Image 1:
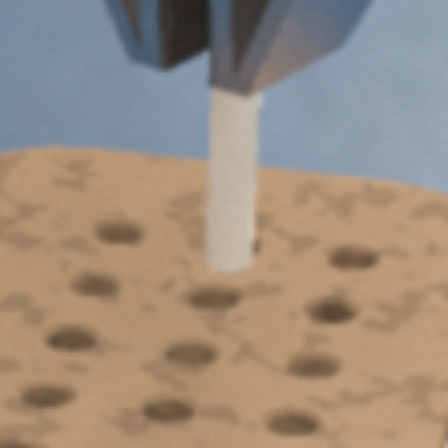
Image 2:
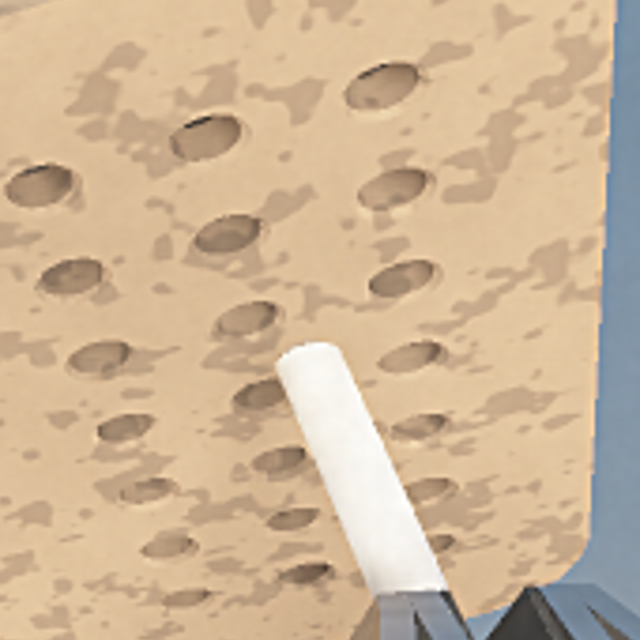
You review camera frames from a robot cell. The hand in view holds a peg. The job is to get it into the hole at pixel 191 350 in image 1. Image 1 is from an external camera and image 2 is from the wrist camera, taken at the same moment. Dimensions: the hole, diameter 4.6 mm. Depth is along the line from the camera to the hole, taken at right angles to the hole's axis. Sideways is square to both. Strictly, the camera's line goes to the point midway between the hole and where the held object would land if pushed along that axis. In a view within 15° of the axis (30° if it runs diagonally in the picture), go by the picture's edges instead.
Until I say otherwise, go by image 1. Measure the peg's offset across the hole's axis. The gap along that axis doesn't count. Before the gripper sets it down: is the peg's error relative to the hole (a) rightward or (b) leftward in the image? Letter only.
a

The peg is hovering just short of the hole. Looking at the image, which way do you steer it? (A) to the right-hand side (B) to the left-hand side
B

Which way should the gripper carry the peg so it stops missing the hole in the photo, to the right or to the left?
It should carry it to the left.

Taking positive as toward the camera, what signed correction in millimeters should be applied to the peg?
+4.5 mm

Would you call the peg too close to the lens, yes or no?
No
